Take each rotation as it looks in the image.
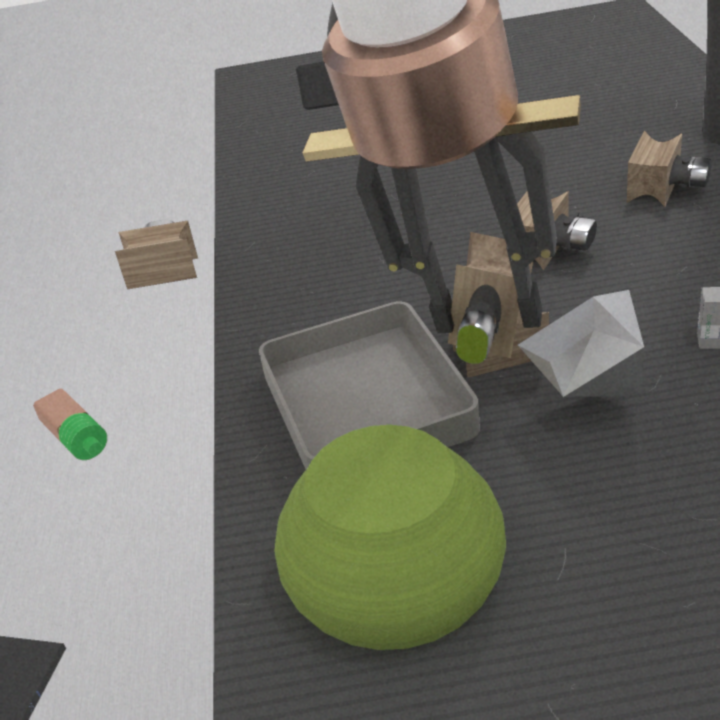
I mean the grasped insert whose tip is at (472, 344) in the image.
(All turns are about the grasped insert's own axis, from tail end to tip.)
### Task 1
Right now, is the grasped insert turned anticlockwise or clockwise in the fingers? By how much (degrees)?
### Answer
clockwise, 17°
